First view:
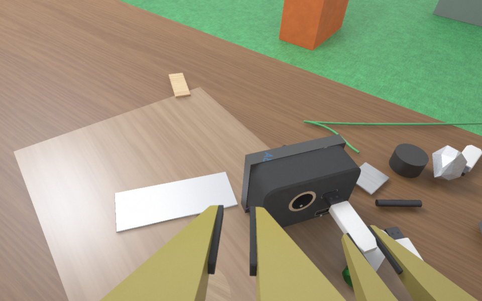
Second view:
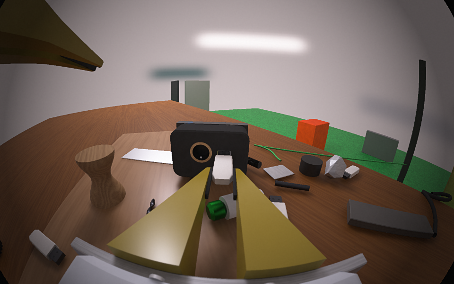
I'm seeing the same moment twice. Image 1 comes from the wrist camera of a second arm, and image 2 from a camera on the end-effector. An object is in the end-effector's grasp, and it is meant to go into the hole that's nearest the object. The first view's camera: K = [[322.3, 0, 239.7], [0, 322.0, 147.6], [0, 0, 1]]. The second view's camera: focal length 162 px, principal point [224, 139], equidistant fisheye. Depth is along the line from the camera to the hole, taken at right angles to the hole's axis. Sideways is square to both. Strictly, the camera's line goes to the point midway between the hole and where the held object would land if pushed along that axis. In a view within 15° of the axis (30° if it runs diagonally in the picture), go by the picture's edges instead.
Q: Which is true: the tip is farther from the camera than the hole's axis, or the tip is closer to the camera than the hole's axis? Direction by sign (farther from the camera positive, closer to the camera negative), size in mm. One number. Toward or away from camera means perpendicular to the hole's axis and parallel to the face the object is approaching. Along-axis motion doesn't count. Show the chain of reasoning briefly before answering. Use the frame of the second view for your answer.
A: The second view: tip at [224, 153], hole at [224, 153]
The first view: tip at [329, 193], hole at [329, 193]
Let g be the gap along the axis, d the offset away from the second view's camera, and s the offset to the right in the second view
s ≈ 0.0 mm
In the second view it looks -0.1 mm out along the axis: 0.41 g + 0.91 d = -0.1
In the first view it looks 0.1 mm out along the axis: 0.89 g + 0.37 d + 0.27 s = 0.1
Solving: g = 0.2 mm, d = -0.2 mm
Answer: -0.2

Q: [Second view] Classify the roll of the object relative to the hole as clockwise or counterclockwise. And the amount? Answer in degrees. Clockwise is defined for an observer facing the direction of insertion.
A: 0°
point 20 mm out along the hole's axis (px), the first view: [343, 213]
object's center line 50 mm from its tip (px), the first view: [368, 248]
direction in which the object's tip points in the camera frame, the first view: [-0.35, -0.66, 0.66]
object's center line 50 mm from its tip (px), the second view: [222, 180]
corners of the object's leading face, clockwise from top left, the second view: [218, 151], [230, 151], [229, 155], [218, 155]
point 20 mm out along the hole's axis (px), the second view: [223, 162]
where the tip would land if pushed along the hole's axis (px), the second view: [224, 153]
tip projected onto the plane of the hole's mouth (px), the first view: [329, 193]
